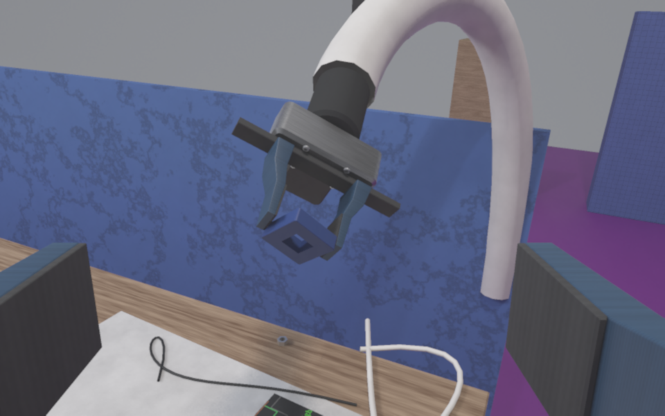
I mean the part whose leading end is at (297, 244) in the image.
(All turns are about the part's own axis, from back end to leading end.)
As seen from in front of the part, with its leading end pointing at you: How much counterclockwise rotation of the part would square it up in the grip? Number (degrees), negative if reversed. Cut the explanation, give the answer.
+16
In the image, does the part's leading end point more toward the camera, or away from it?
Toward
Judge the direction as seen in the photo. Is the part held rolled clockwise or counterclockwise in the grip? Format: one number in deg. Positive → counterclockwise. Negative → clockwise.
-16
